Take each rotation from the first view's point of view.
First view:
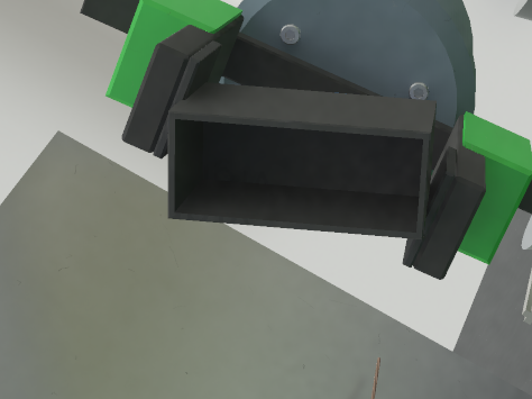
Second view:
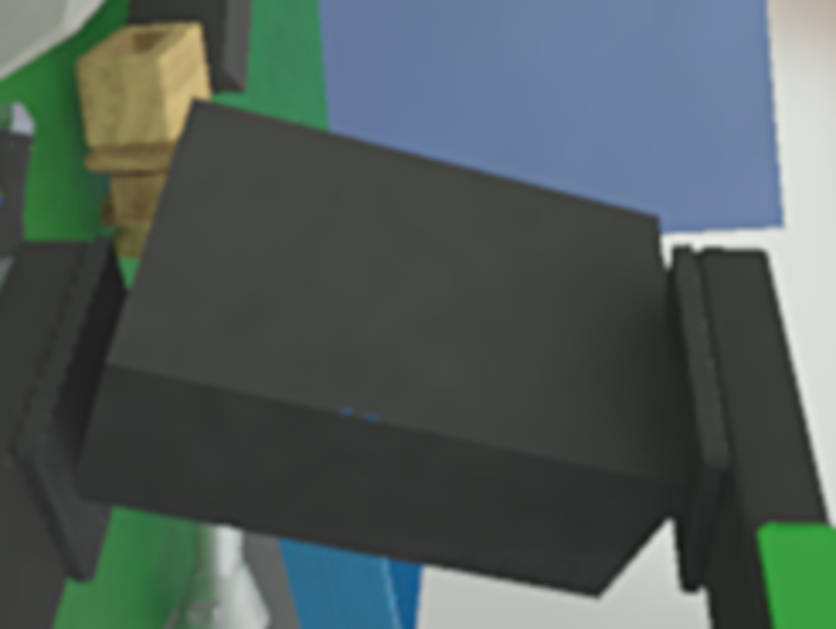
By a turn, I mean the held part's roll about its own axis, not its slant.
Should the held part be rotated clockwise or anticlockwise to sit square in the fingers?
Clockwise

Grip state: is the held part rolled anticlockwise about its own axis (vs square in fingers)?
Yes
